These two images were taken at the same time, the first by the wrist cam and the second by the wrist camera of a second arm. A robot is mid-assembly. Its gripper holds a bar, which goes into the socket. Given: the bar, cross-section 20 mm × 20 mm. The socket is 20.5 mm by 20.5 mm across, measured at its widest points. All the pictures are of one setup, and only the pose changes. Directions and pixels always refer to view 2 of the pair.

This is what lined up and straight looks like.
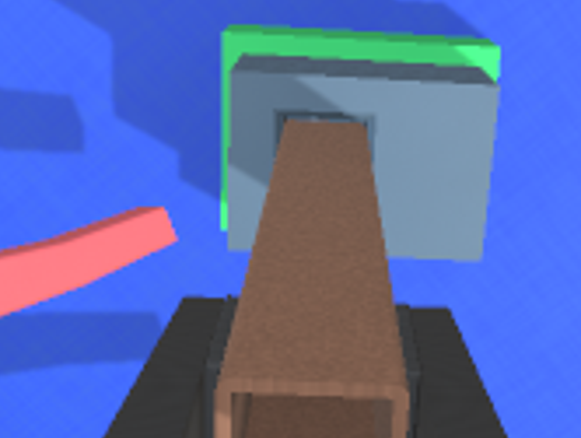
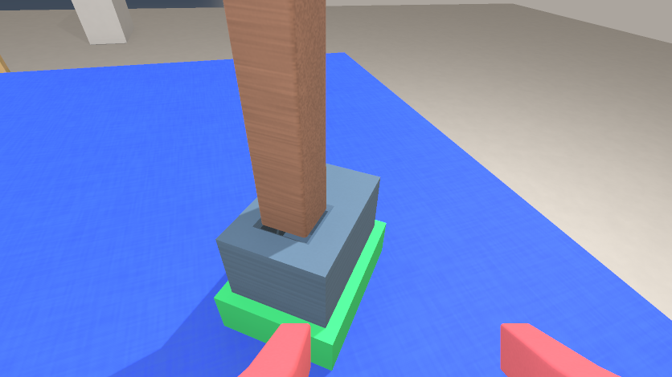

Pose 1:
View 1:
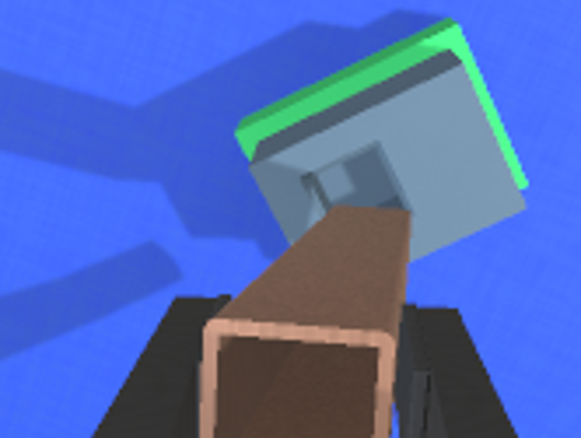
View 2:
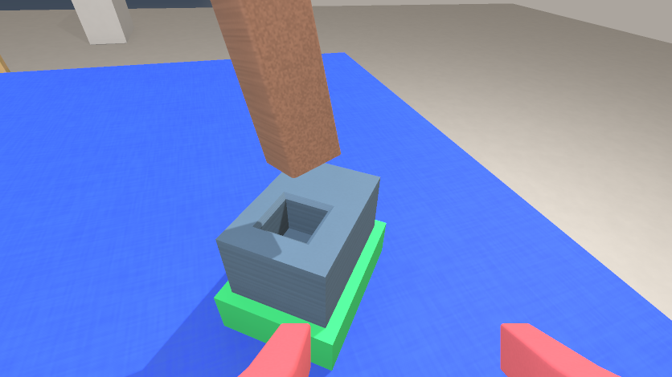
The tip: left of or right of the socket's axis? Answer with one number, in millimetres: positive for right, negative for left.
+4
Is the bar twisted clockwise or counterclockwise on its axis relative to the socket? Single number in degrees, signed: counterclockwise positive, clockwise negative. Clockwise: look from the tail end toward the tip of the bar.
-29
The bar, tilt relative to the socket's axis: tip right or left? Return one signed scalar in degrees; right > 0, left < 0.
+11
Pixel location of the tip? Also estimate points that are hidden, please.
(303, 157)

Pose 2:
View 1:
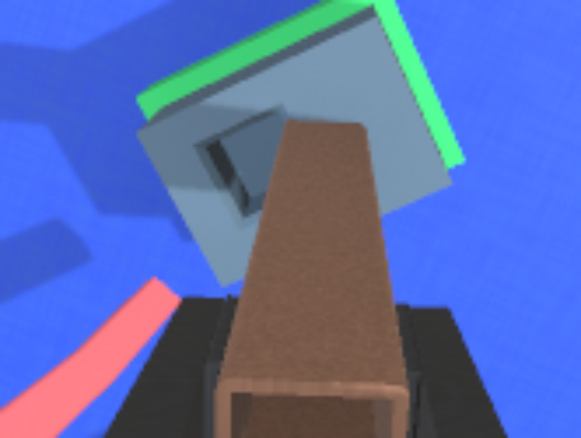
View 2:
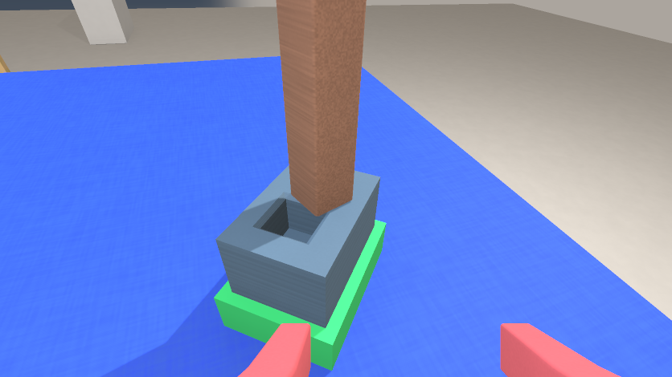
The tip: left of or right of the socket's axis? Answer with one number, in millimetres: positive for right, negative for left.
+12
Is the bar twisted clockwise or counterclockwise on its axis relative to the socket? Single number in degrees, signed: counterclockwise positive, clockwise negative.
-29
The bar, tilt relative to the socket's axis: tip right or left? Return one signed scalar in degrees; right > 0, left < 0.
0
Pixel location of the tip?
(321, 196)

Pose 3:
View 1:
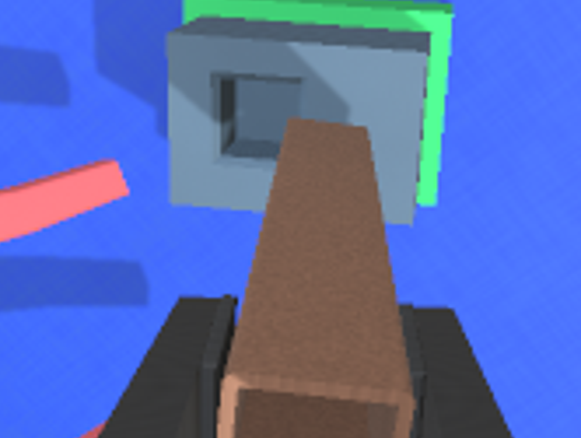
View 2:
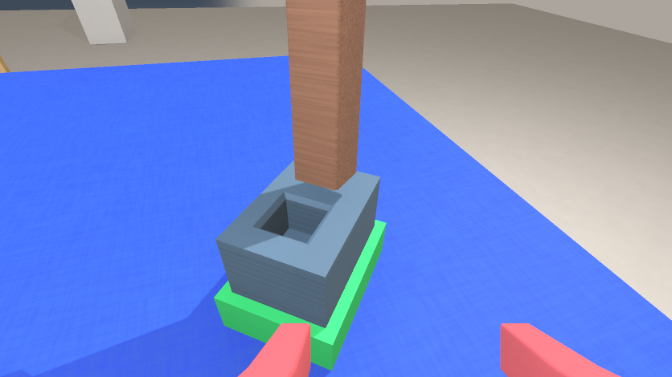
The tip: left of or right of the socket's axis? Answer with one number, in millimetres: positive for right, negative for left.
+14
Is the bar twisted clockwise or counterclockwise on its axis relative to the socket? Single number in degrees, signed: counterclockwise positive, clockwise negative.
-5
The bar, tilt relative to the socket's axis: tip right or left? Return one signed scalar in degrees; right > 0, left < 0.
-1
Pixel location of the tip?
(326, 175)

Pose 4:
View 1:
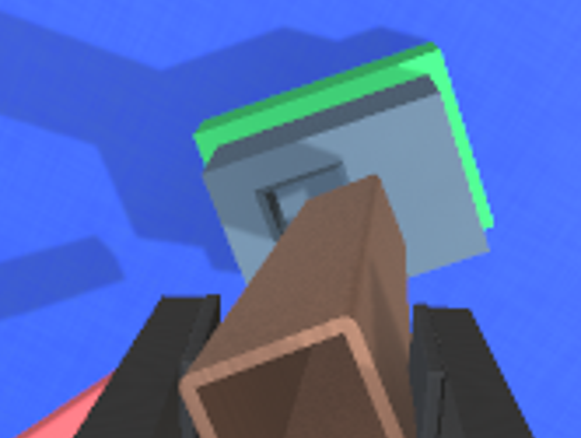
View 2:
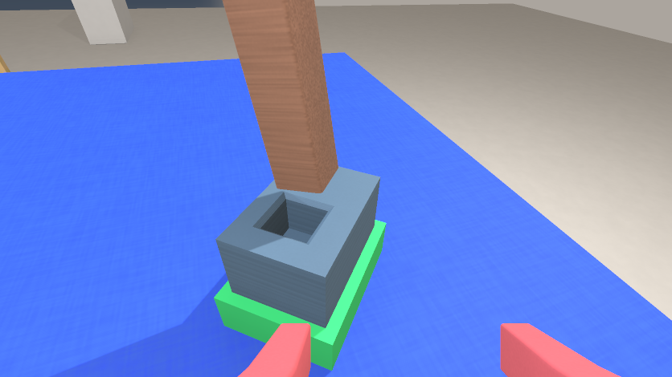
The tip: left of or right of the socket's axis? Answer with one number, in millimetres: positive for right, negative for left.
+6
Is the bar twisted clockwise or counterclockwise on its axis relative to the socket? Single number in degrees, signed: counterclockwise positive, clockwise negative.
+3
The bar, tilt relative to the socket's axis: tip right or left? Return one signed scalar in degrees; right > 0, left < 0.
+8
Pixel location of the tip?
(308, 177)

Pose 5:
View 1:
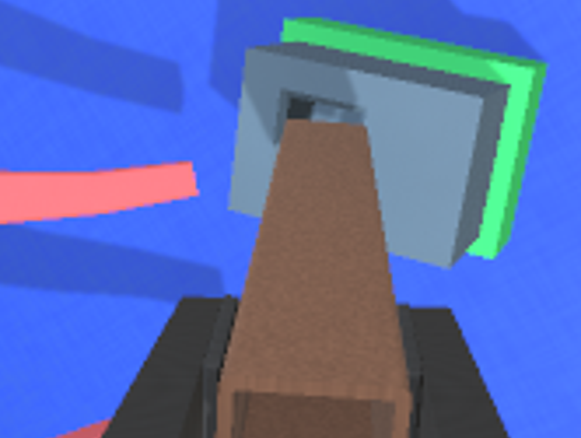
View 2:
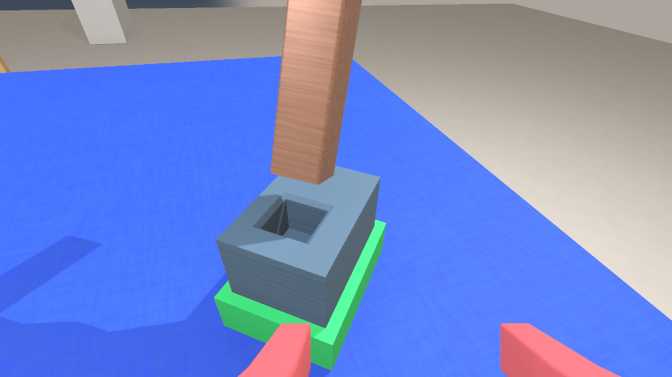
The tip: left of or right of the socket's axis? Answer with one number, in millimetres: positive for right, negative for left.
+5
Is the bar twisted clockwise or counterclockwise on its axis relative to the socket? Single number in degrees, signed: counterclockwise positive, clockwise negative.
+4
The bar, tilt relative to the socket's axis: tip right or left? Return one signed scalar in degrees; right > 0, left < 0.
-11
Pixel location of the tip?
(303, 173)
